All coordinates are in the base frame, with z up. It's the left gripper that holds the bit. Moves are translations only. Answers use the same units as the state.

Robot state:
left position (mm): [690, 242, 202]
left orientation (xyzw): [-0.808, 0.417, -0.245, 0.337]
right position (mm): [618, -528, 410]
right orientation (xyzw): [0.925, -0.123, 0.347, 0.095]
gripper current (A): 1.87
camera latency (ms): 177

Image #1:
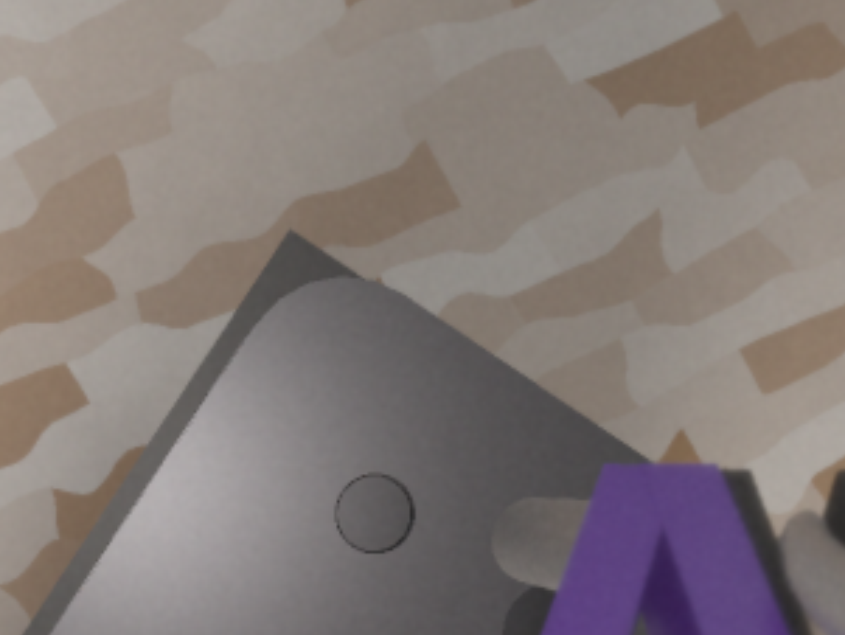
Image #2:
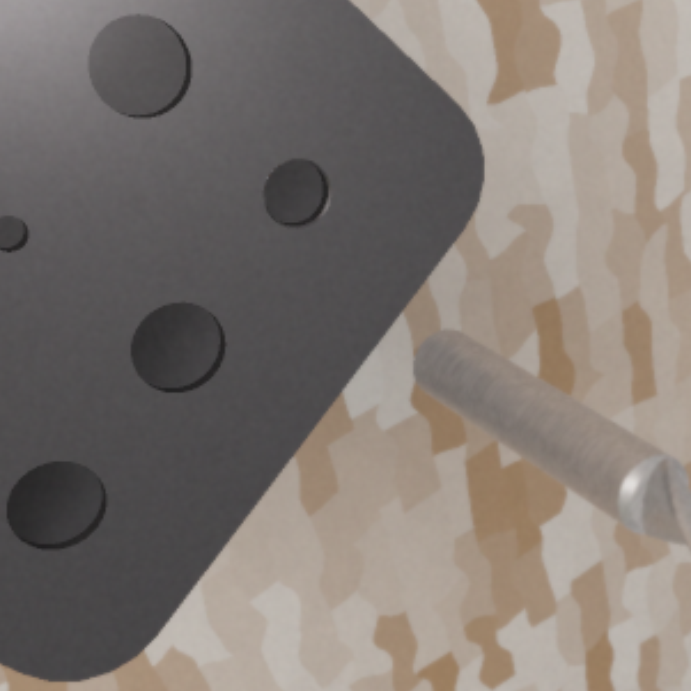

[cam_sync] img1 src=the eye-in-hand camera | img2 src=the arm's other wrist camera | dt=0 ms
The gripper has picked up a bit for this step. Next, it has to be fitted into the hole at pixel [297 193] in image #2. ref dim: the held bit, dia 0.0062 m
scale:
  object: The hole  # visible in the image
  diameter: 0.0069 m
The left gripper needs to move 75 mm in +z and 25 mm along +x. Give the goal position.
[715, 242, 277]
